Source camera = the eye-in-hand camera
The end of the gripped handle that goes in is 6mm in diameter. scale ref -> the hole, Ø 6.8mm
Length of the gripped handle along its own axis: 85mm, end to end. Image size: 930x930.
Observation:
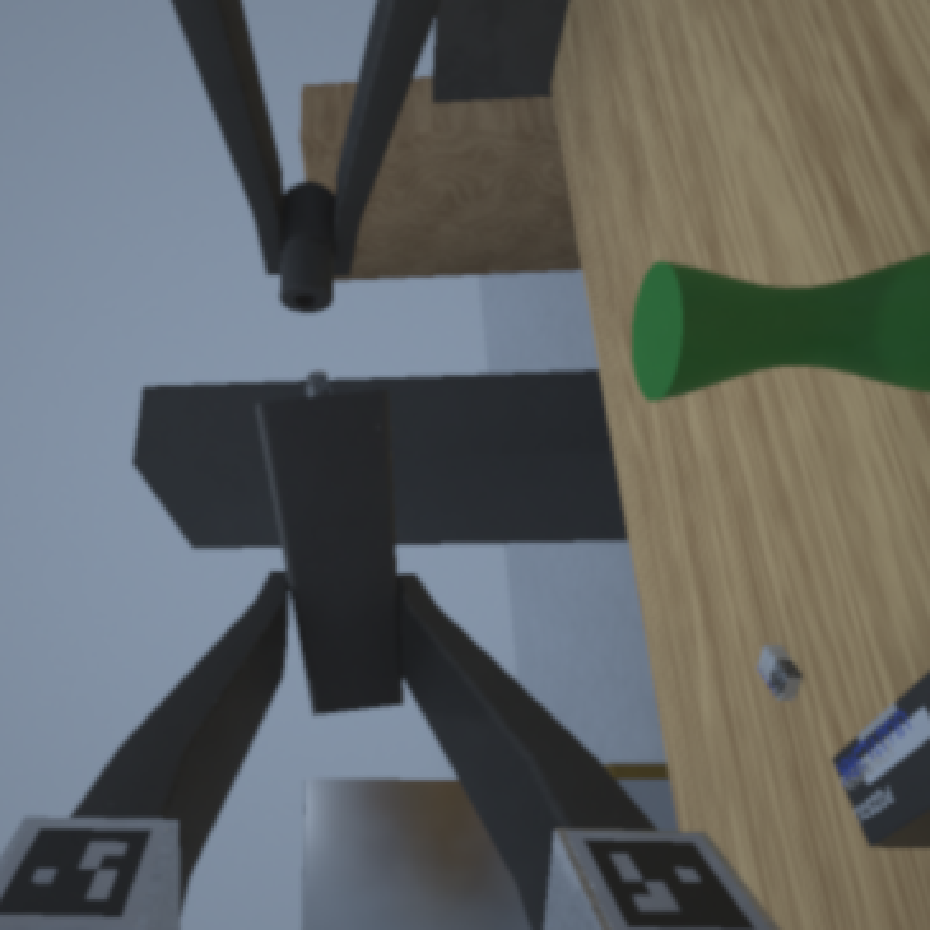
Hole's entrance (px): (306, 300)
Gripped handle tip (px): (316, 375)
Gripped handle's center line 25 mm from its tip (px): (327, 465)
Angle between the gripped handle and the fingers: 63°
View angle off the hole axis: 60°
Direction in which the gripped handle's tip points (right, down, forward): [-0.11, -0.96, 0.24]
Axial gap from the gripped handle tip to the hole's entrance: 21.4 mm
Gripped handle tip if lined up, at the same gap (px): (303, 373)
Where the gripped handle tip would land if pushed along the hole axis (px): (318, 302)
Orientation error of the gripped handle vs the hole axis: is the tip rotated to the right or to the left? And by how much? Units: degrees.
8° left
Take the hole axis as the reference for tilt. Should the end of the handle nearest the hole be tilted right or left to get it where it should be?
right
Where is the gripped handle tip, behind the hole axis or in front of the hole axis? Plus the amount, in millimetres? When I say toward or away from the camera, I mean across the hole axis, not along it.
0.8 mm behind
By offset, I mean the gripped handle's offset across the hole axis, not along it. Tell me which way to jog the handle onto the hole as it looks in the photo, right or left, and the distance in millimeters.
Left, 3.4 millimeters
